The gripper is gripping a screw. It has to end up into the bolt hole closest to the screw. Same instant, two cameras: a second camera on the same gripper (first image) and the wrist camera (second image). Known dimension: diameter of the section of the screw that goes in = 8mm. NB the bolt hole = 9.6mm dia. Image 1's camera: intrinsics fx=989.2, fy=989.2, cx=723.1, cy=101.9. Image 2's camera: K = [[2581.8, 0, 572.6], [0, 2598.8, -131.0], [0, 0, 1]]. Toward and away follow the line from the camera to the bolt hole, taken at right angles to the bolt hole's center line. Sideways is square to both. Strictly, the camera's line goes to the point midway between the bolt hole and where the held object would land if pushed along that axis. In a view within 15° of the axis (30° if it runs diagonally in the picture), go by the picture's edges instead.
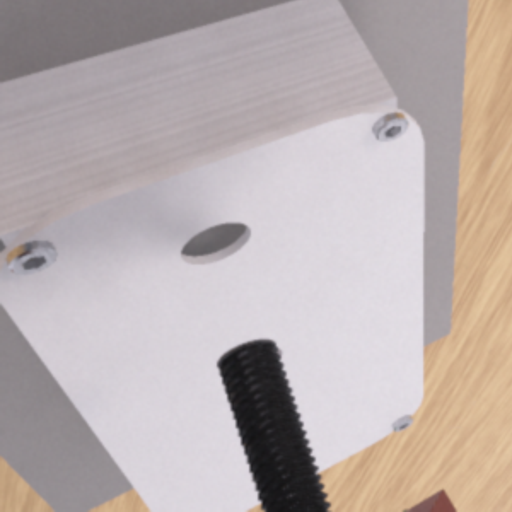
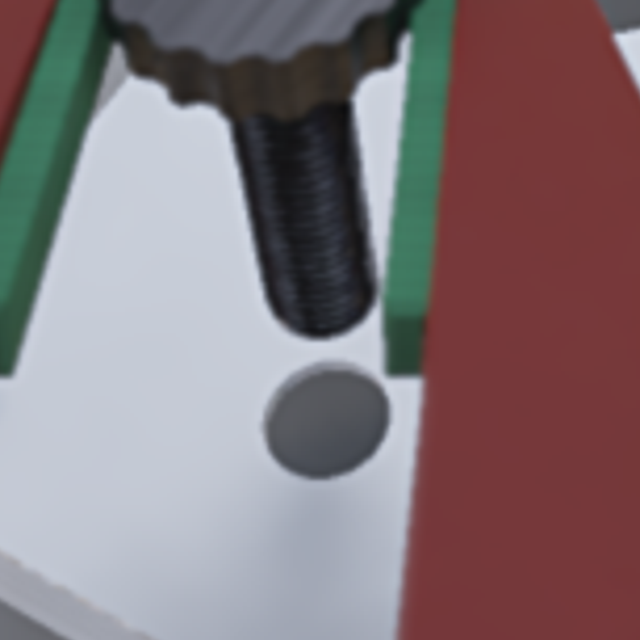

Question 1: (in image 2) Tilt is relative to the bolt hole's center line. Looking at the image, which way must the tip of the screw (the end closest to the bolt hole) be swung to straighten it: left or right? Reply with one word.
right

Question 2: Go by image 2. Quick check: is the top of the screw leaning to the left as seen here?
No.

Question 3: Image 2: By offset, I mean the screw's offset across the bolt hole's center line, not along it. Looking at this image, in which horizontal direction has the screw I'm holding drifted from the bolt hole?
To the right.

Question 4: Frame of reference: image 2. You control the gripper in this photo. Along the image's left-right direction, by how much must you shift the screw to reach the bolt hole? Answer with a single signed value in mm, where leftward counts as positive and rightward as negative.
+3.0 mm

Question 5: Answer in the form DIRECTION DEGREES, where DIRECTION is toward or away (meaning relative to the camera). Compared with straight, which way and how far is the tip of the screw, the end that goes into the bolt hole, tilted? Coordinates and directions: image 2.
away 2.3

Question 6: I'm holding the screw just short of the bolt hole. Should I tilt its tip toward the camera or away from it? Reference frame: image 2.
Toward the camera.
